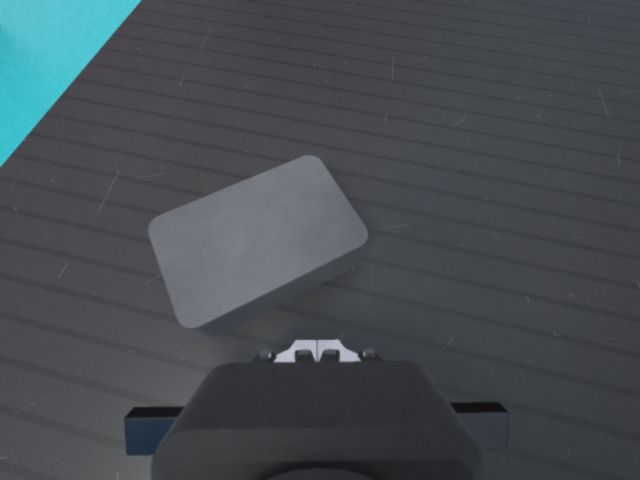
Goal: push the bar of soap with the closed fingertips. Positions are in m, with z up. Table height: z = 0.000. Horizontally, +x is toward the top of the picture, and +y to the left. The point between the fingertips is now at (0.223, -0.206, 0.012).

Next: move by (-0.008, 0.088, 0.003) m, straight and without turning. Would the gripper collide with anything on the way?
No.

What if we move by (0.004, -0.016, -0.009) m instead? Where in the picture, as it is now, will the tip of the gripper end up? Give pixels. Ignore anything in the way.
(351, 345)

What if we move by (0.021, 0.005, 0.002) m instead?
(307, 305)

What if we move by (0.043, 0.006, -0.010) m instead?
(306, 269)

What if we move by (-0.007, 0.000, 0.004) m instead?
(317, 368)
